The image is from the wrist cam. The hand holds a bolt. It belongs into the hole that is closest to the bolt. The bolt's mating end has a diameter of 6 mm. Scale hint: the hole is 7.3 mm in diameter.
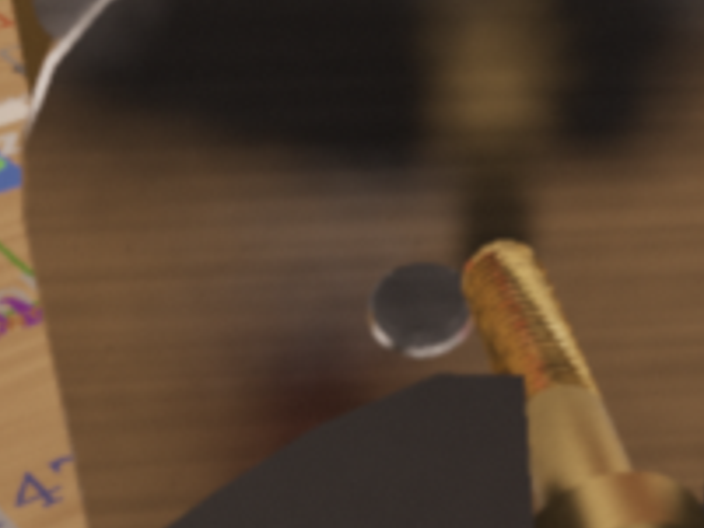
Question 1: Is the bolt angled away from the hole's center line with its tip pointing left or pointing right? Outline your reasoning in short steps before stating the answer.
Tip at [501, 276]
20 mm back along its center line: [568, 442]
If it were straight, that would be at [540, 446]
The difference has a component of 28.3 px right
At about 16.2 px/mm, that's 28.3 / 16.2 = 1.7 mm
Its rear end leans asin(1.7 / 20) = 5° that way, so its tip points left
Answer: Left

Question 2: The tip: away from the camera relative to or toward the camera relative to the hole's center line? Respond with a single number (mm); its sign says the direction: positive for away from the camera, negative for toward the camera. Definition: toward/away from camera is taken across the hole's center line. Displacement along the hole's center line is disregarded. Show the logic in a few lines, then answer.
Tip at [501, 276], hole at [422, 310]
Gap along the axis ≈ 1.2 mm
Pushed straight in, it lands at [499, 267]
Its miss has a component of 27.6 px toward the camera
Scale that way ≈ 11.76 px/mm
Offset = 27.6 / 11.76 = 2.3 mm
Answer: -2.3

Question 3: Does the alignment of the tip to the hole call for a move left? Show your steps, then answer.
Tip at [501, 276], hole at [422, 310]
Gap along the axis ≈ 1.2 mm
Pushed straight in, it lands at [499, 267]
Its miss has a component of 83.9 px right
Scale that way ≈ 13.74 px/mm
Offset = 83.9 / 13.74 = 6.1 mm
Answer: Yes
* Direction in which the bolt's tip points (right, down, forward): [-0.20, -0.63, 0.75]
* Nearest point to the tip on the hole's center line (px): [423, 319]
